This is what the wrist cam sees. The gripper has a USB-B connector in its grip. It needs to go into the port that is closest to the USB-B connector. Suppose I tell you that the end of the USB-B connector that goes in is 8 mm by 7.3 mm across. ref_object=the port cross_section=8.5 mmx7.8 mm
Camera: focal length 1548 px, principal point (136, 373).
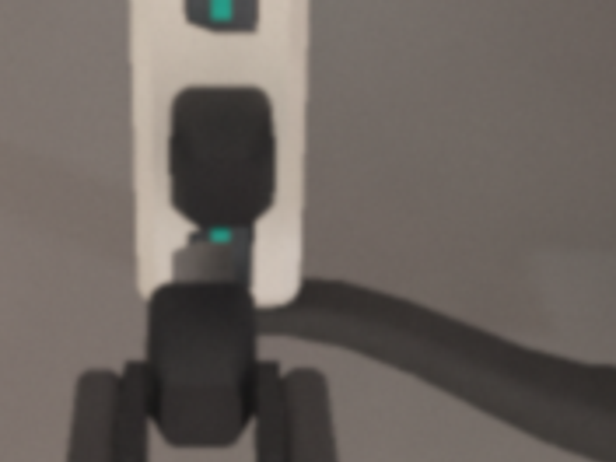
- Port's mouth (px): (220, 256)
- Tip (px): (202, 269)
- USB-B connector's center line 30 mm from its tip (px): (200, 416)
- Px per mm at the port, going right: 7.9
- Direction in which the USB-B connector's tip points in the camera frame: [0.04, -0.57, 0.82]
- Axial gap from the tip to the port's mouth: 7 mm
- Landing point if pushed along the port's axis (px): (202, 243)

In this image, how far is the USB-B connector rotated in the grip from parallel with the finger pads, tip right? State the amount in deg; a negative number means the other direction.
0.6

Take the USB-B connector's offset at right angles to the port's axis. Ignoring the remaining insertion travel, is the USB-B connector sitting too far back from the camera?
No.

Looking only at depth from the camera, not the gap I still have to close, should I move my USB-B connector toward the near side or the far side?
Toward the far side.

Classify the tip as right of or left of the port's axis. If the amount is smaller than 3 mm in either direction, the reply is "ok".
ok

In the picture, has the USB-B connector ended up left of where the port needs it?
Yes

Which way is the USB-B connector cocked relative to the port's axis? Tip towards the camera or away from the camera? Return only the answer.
Towards
